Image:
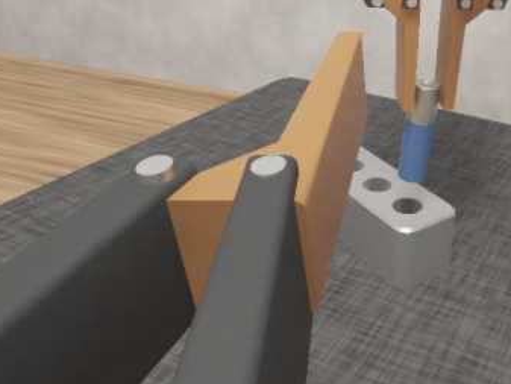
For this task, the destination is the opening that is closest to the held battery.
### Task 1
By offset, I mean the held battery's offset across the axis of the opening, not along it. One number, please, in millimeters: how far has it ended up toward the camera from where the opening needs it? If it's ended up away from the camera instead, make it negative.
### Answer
+4.6 mm

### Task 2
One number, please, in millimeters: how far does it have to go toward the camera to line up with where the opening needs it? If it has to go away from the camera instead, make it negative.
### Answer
-4.6 mm

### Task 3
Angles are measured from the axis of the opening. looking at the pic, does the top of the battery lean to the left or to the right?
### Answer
right

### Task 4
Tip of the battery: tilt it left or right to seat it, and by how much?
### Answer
Right by 4.7°

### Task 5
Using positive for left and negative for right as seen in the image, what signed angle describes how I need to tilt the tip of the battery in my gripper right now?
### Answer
-4.7°
